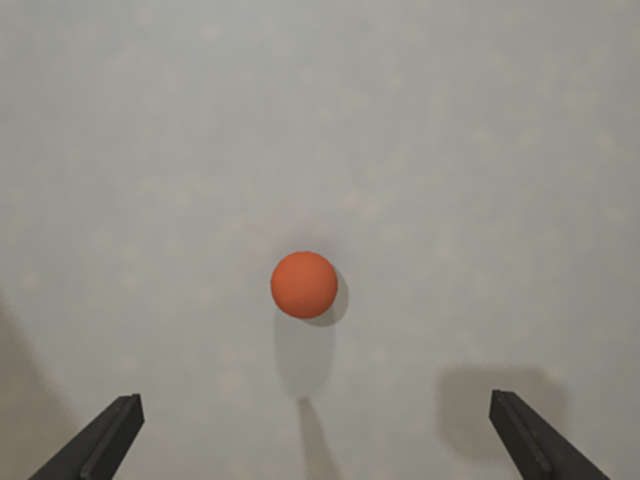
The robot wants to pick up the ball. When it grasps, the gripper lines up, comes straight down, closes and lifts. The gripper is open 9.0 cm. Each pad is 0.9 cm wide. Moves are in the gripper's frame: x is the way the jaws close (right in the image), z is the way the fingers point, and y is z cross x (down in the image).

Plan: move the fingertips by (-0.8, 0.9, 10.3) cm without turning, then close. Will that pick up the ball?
Yes

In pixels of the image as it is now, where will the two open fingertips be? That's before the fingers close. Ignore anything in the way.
(214, 281) and (390, 279)

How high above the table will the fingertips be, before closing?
1.9 cm
